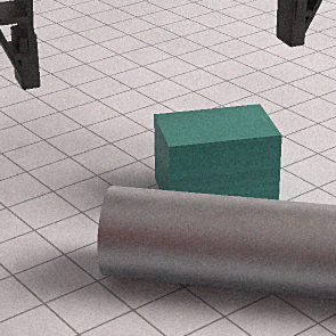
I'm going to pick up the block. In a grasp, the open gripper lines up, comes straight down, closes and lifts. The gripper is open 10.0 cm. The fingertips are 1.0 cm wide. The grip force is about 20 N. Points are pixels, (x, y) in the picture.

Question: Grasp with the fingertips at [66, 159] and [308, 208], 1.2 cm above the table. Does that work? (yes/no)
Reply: no
